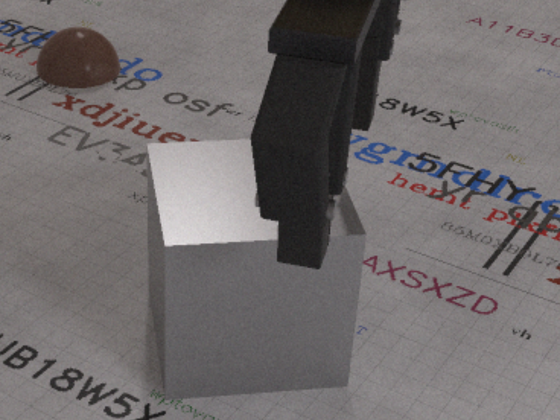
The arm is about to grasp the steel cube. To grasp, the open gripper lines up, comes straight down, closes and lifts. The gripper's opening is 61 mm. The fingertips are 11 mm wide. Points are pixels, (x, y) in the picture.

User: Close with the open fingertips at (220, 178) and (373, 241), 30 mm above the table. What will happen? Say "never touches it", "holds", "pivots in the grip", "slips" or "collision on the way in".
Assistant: slips
